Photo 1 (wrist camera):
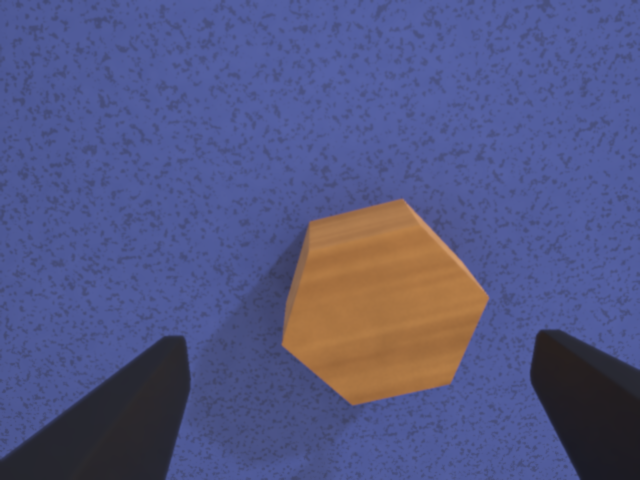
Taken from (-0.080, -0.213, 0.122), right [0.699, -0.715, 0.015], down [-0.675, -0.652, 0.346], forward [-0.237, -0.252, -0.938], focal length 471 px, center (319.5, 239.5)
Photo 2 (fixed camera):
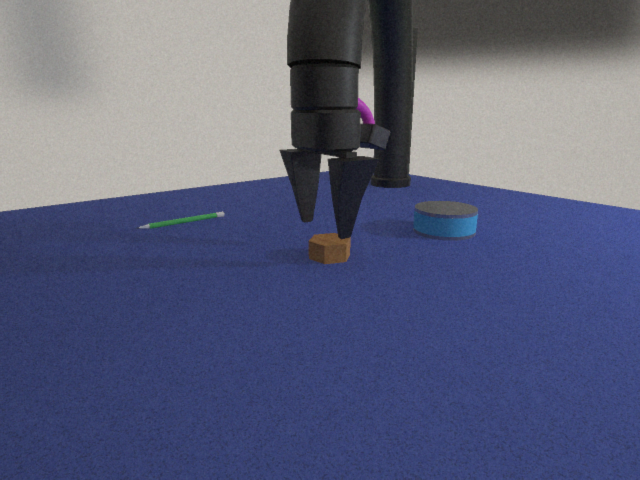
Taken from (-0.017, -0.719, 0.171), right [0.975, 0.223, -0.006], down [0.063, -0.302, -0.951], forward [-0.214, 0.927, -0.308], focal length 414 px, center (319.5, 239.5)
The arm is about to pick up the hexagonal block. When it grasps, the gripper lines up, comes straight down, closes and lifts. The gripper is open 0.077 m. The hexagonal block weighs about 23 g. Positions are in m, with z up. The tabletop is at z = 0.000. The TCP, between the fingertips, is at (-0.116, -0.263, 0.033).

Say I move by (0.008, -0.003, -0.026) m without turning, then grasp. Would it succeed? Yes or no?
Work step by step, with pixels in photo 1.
Open fingertips: (240, 292) and (522, 287)
Their height above the table: 0.007 m
Way in: clear.
The fingers overlap it by 0.015 m from their tips.
Width at the pads: 0.049 m
Once gripped, the pads press on it head-on.
Weight: about 23 g
Center of mass: (377, 300), 0.001 m horizontally from the middle of where it's gripped
The pads can hold that.
Answer: Yes

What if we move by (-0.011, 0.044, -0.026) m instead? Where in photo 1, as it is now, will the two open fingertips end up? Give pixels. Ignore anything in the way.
(51, 225) and (352, 221)
